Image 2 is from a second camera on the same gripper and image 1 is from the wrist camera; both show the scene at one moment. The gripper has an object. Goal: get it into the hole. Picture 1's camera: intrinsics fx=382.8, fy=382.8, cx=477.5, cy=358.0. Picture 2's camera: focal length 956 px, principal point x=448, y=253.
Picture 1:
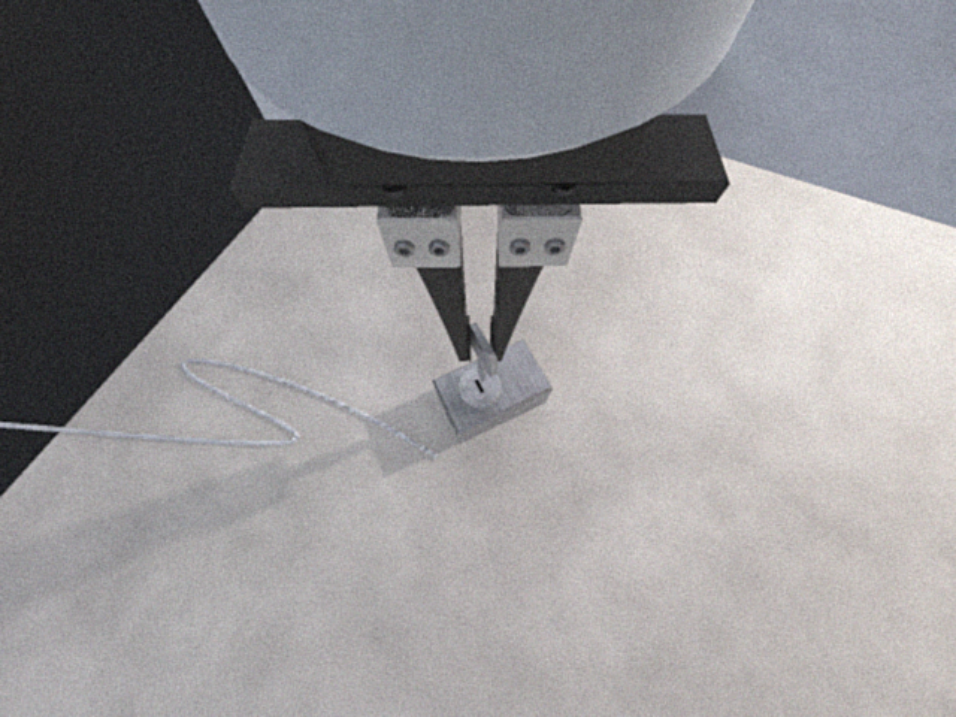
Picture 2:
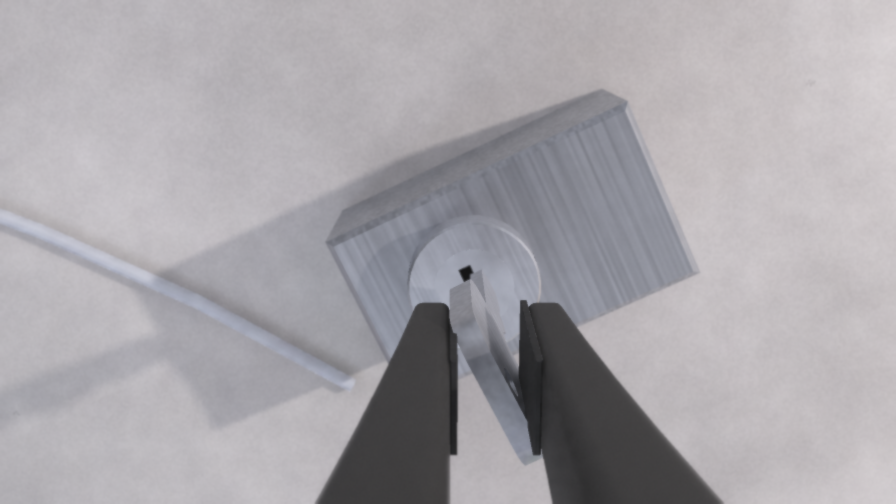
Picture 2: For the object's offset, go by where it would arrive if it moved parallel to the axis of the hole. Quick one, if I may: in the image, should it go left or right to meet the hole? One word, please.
left

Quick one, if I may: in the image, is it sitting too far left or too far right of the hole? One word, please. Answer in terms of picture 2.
right

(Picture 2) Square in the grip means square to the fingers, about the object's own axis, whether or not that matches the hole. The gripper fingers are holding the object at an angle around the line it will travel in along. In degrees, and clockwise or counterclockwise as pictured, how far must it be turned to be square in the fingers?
27 degrees, clockwise

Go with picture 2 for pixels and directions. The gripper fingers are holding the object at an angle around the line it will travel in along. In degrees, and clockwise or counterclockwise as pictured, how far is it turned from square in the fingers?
27 degrees, counterclockwise

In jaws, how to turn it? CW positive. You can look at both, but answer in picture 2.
+27°

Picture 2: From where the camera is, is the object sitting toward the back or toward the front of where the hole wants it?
front
